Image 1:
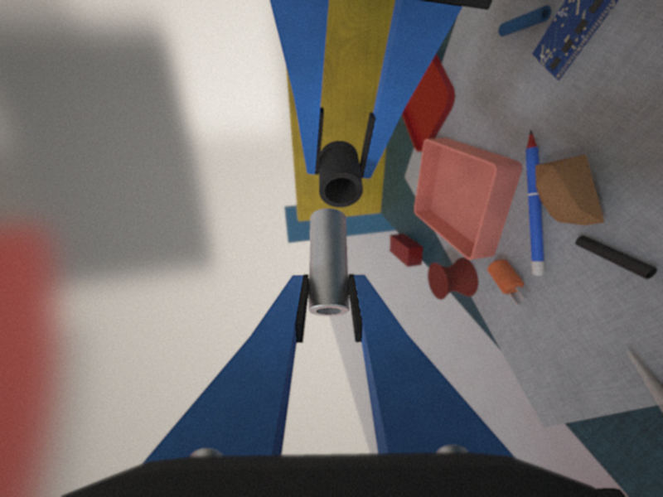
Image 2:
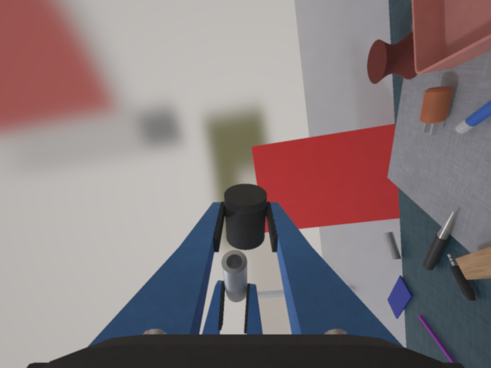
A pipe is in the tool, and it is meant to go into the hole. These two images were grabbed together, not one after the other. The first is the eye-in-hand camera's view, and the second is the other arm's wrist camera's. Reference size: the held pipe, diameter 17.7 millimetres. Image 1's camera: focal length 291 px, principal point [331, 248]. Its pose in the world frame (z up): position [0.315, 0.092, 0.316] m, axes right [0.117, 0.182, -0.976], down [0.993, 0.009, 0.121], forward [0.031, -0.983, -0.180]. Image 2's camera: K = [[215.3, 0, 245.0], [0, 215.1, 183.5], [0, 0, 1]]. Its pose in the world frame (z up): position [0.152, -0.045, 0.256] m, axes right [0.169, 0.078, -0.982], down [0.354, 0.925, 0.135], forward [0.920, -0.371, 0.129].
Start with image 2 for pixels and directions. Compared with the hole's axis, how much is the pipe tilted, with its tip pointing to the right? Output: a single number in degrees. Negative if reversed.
-1

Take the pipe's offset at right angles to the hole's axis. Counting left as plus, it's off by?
7.7 mm

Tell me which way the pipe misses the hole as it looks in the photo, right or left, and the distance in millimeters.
Left, 7.7 millimeters

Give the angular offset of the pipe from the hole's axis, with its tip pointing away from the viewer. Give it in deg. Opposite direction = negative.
-12

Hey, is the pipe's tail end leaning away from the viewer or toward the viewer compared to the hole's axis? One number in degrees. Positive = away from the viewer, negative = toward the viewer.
12

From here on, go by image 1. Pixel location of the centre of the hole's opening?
[341, 191]

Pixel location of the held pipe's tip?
[328, 218]

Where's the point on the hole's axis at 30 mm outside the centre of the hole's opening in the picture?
[343, 231]

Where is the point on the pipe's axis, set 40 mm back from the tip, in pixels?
[328, 295]

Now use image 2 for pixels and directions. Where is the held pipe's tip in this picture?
[234, 261]

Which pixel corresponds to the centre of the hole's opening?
[245, 235]

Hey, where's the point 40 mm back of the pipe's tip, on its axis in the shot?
[236, 287]

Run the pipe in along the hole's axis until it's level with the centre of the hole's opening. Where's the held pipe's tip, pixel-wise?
[233, 236]

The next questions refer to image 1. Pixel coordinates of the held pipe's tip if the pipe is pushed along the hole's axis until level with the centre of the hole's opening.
[327, 189]
